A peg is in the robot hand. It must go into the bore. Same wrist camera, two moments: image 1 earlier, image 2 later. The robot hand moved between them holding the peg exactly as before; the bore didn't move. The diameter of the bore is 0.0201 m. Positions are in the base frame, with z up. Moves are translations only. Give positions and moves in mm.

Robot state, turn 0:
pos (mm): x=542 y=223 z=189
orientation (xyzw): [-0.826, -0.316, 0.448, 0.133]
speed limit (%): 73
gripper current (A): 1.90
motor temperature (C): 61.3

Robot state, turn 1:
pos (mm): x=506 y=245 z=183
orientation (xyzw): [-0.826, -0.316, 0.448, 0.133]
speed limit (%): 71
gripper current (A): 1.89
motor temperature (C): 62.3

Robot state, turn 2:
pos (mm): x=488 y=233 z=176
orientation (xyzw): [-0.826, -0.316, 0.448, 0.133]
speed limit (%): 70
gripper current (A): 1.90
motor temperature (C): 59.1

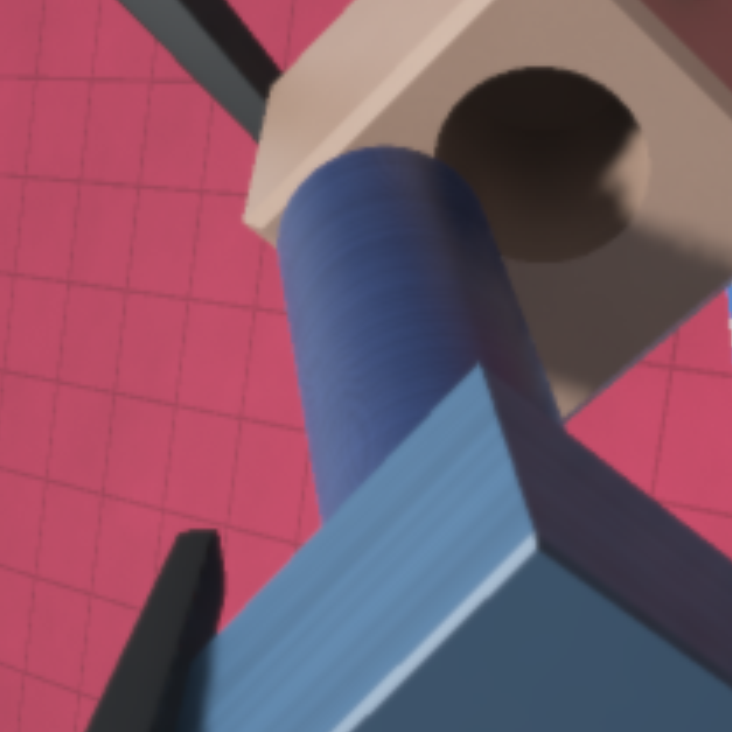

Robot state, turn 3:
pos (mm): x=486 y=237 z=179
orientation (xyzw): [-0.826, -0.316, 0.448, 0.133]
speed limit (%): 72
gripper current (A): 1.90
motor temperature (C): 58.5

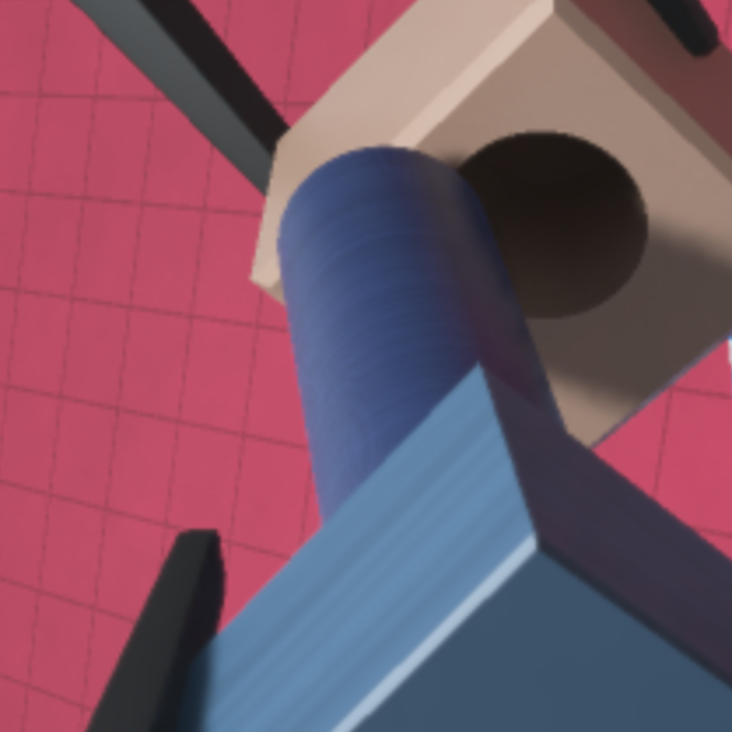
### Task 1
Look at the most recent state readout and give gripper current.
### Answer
1.90 A

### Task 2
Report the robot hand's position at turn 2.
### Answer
x=488 y=233 z=176
